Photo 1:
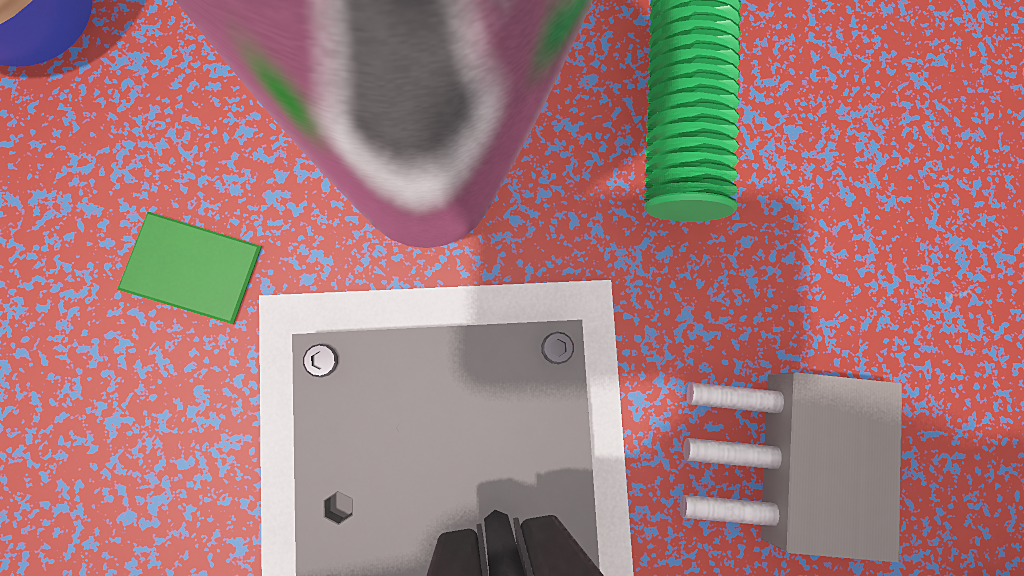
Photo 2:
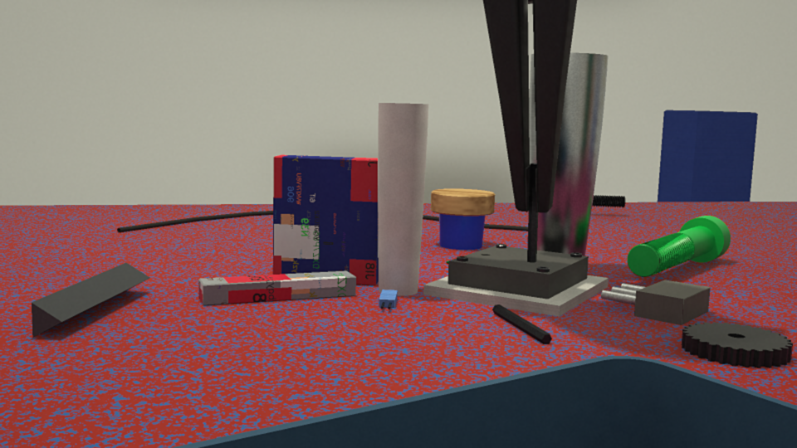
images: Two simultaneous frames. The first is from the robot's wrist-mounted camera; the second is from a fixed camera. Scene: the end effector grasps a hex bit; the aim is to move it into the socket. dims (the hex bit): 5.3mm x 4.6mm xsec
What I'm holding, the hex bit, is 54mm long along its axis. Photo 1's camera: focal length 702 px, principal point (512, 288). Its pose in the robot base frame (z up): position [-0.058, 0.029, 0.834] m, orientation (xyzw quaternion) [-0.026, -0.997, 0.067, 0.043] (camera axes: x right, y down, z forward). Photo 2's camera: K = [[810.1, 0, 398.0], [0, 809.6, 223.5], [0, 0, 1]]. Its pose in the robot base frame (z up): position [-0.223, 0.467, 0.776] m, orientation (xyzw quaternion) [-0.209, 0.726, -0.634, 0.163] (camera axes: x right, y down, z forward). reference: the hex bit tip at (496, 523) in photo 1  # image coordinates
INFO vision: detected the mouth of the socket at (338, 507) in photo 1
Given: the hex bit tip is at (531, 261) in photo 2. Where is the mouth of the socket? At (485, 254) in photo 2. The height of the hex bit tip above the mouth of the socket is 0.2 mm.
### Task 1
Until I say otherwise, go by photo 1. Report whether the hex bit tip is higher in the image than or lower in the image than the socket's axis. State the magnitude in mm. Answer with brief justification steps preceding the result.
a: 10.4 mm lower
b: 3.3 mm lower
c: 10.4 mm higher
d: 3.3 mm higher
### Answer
Tip at (496, 523), socket at (338, 507)
Gap along the axis ≈ 0.2 mm
Pushed straight in, it lands at (496, 523)
Its miss has a component of 17.7 px down in the image
Scale that way ≈ 5.42 px/mm
Offset = 17.7 / 5.42 = 3.3 mm
So: b
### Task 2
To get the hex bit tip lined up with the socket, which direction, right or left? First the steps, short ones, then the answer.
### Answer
Tip at (496, 523), socket at (338, 507)
Gap along the axis ≈ 0.2 mm
Pushed straight in, it lands at (496, 523)
Its miss has a component of 158.9 px right
Scale that way ≈ 5.28 px/mm
Offset = 158.9 / 5.28 = 30.1 mm
So: Left
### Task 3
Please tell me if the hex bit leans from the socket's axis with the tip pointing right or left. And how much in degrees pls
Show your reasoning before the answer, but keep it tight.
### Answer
Tip at (496, 523)
30 mm back along its center line: (503, 560)
If it were straight, that would be at (509, 562)
The difference has a component of 5.5 px left
At about 6.66 px/mm, that's 5.5 / 6.66 = 0.8 mm
Its tail end leans asin(0.8 / 30) = 2° that way, so its tip points right
So: Right, 2°
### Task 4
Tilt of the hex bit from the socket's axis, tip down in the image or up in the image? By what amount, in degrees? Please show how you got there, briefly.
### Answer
Tip at (496, 523)
30 mm back along its center line: (503, 560)
If it were straight, that would be at (509, 562)
The difference has a component of 2.2 px up in the image
At about 6.97 px/mm, that's 2.2 / 6.97 = 0.3 mm
Its tail end leans asin(0.3 / 30) = 1° that way, so its tip points down in the image
So: Down, 1°
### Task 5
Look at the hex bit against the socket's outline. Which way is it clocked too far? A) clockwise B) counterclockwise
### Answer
B
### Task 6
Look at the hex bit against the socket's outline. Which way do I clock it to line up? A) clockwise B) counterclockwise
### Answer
A
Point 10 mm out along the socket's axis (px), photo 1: (329, 517)
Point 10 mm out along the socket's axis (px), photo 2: (486, 237)
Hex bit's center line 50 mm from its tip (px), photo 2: (534, 170)
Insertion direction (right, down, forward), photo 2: [-0.03, 0.99, 0.14]
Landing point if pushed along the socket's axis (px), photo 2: (531, 262)
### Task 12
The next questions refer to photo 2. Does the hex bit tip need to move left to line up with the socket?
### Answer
Yes
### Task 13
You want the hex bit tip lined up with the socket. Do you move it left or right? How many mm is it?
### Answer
Left, 25.7 mm
